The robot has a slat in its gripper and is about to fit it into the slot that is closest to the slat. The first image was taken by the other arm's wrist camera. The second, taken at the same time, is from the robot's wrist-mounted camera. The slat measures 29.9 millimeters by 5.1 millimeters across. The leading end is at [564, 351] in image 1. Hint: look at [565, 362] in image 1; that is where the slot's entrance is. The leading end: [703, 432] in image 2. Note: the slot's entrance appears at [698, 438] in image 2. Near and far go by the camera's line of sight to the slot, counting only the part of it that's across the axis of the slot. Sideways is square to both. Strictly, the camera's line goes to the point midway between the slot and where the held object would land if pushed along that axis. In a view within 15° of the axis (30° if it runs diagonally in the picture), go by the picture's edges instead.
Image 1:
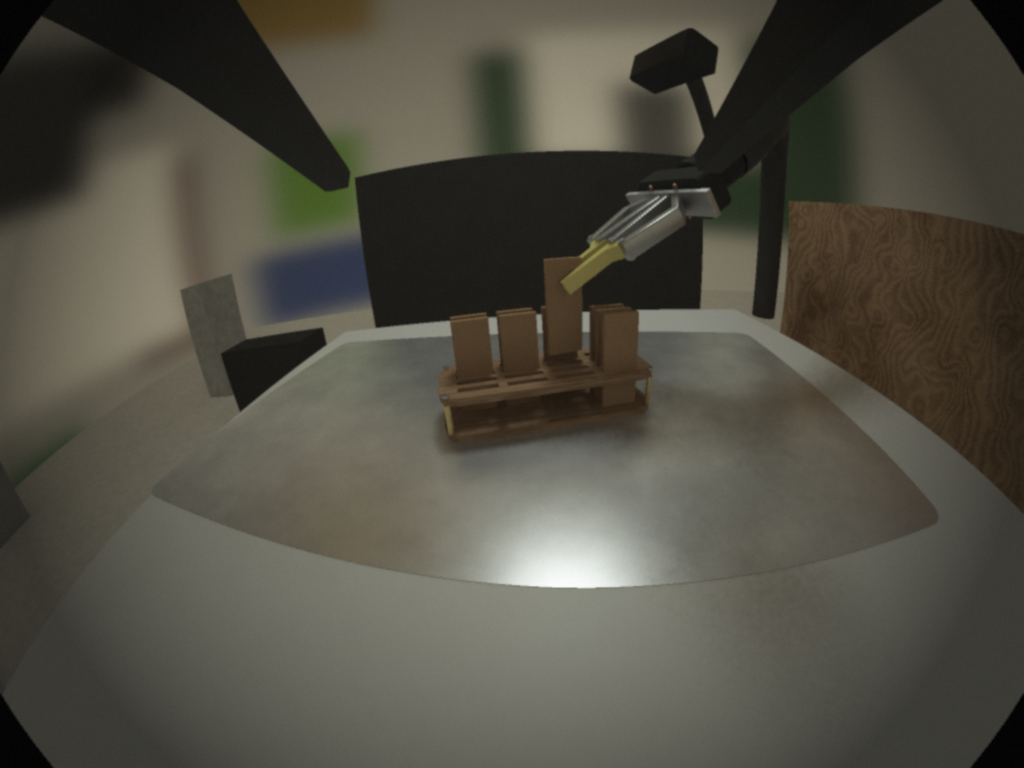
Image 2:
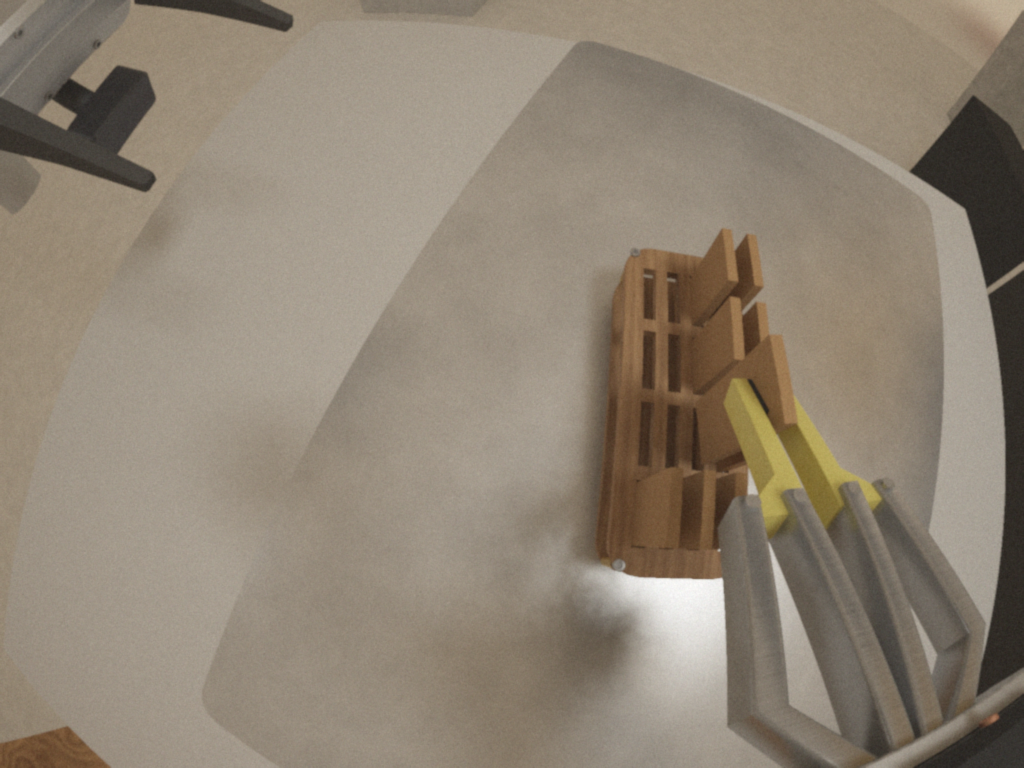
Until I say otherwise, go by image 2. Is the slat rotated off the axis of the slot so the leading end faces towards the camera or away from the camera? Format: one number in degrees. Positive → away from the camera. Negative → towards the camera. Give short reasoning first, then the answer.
If it were straight, the slat would be seen about 26° from end-on
It's seen about 24° from end-on
Its rear end leans 26 - 24 = 2° towards the camera, so its leading end points away from the camera
So: 2
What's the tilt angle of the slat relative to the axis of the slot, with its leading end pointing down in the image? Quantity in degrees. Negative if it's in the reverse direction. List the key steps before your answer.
Leading end at [703, 432]
50 mm back along its center line: [748, 402]
If it were straight, that would be at [753, 403]
The difference has a component of 2.9 px up in the image
At about 2.67 px/mm, that's 2.9 / 2.67 = 1.1 mm
Its rear end leans asin(1.1 / 50) = 1° that way, so its leading end points down in the image
So: 1
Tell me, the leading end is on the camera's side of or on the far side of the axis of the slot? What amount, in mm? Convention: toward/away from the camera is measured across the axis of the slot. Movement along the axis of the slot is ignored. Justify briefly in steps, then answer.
Image 2: leading end at [703, 432], slot at [698, 438]
Image 1: leading end at [564, 351], slot at [565, 362]
Let g be the gap along the axis, d the offset away from image 2's camera, and s the offset downward in image 2
s ≈ -1.4 mm
In image 2 it looks 3.4 mm out along the axis: 0.43 g + 0.91 d + 0.01 s = 3.4
In image 1 it looks 9.2 mm out along the axis: 0.93 g + 0.24 d + 0.27 s = 9.2
Solving: g = 10.6 mm, d = -1.3 mm
So: camera's side, 1.3 mm
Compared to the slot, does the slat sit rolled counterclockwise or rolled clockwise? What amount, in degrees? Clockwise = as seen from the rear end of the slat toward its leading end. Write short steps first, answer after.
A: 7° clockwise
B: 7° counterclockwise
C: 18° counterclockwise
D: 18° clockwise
Across its leading end, its midline runs from [700, 402] to [706, 464]
Matched to the slot, that would run from [703, 402] to [702, 464]
So it's rolled about 7° counterclockwise
So: B
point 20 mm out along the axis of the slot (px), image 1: [564, 340]
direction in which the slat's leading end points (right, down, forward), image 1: [0.07, 0.89, 0.45]
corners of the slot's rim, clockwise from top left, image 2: [692, 407], [705, 408], [704, 471], [691, 470]
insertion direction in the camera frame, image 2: [-0.02, 0.33, 0.94]
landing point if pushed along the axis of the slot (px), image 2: [695, 437]
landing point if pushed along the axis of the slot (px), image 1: [565, 363]
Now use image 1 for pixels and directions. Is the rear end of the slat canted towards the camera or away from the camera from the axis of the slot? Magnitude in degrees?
towards, 2°
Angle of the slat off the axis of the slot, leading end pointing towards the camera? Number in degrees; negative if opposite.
-2
